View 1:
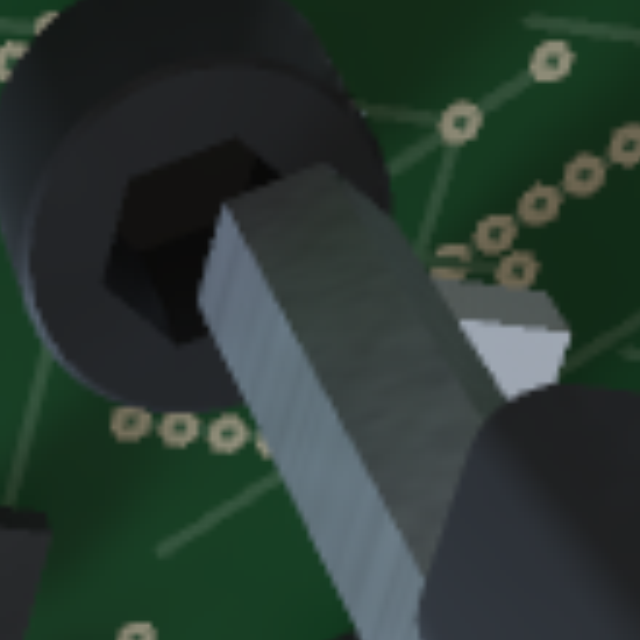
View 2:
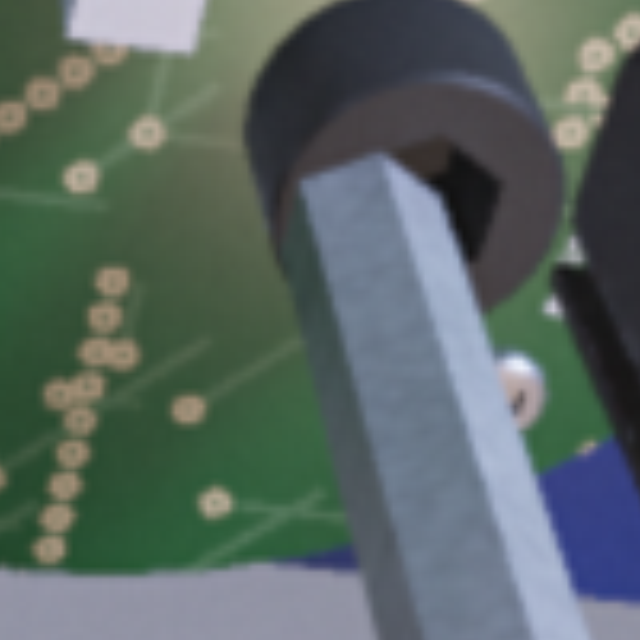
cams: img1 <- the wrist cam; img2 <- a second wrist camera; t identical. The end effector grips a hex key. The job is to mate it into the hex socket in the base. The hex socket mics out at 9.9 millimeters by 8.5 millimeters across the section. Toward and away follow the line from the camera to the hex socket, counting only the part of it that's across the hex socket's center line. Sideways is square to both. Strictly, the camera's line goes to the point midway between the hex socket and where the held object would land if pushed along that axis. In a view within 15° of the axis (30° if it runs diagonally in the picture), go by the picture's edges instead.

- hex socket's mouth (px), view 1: (206, 243)
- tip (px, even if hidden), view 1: (293, 257)
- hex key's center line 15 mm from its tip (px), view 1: (369, 395)
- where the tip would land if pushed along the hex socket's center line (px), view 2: (354, 210)
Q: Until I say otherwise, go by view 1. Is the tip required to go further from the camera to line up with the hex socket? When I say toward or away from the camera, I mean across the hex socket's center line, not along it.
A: no
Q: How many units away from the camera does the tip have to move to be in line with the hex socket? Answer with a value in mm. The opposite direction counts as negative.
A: -2
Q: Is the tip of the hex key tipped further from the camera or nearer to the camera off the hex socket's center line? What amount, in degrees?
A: 1° further
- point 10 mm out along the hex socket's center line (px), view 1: (248, 335)
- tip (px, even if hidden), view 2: (358, 221)
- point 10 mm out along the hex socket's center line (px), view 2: (451, 300)
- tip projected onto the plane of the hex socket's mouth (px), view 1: (288, 246)
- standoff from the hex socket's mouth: 1 mm
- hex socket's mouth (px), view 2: (418, 213)
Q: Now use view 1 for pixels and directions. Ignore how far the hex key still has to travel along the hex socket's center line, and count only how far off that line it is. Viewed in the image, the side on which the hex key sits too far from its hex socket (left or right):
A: Right
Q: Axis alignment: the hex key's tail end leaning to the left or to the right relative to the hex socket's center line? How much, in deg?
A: 1° right
